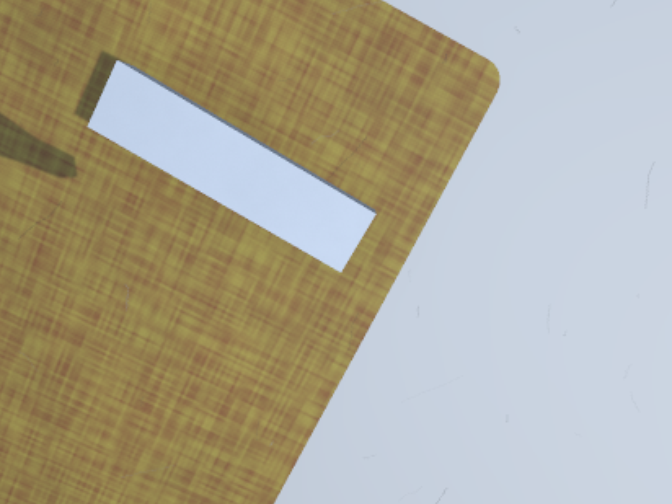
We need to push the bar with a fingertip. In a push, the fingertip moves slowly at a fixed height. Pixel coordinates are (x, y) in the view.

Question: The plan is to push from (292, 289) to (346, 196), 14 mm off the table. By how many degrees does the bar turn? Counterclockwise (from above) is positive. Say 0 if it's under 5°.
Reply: 25

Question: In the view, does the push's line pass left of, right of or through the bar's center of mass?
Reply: Right of it

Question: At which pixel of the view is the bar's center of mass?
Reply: (238, 170)
